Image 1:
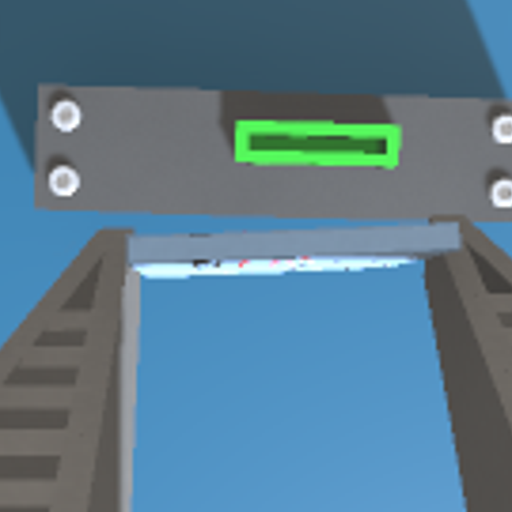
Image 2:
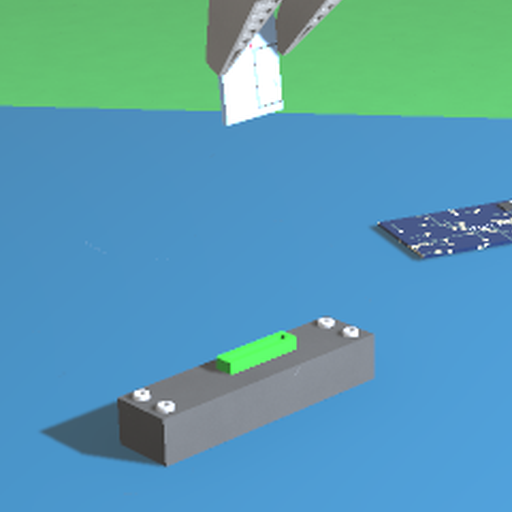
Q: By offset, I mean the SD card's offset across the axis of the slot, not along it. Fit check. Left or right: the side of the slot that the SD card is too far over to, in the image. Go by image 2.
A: Right

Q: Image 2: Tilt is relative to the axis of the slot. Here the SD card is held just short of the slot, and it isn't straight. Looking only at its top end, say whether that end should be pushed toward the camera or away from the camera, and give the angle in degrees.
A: Toward the camera, 5.7°

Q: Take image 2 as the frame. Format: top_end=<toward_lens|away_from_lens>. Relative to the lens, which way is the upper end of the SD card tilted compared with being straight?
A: top_end=away_from_lens

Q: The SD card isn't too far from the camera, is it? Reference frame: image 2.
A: No, it isn't.

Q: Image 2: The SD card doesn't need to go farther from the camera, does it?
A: Yes, it does.

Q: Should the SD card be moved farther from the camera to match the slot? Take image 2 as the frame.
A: Yes

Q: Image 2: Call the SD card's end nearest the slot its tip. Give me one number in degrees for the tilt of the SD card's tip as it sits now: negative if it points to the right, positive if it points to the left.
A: -3.4°

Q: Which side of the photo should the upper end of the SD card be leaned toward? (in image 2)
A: The right.

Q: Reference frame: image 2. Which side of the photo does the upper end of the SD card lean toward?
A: The left.
